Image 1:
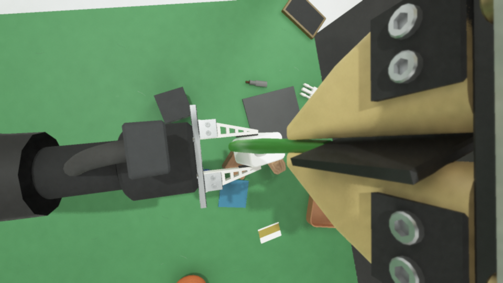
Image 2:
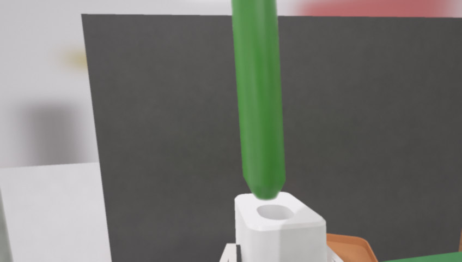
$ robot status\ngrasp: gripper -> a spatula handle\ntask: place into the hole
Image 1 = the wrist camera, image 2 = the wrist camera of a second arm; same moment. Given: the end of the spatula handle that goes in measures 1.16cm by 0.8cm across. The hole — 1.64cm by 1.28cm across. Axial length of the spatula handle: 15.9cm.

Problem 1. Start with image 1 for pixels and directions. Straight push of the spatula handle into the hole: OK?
Not yet. Swing the spatula handle's back end 7.1° to the far side, pivoting on its leading end. Roll it 5.5° clockwise, as seen from its back end. Move the spatula handle 34.0 mm to the far side. Then push it straight in.
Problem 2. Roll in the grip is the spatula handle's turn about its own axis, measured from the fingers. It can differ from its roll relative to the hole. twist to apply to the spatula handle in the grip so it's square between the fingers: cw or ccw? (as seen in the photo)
cw
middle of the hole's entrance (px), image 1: [260, 149]
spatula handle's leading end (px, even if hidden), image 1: [233, 145]
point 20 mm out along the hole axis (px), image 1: [272, 150]
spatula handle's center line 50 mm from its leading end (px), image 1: [255, 145]
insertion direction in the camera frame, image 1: [-0.45, -0.02, 0.90]
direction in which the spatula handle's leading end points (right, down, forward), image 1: [-0.33, 0.01, 0.94]
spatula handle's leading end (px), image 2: [264, 194]
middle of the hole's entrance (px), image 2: [274, 211]
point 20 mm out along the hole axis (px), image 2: [272, 157]
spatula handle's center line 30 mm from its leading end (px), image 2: [256, 57]
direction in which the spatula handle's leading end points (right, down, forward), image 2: [0.08, 0.99, 0.11]
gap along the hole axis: 15.8 mm
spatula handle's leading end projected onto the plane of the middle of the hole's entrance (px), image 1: [227, 145]
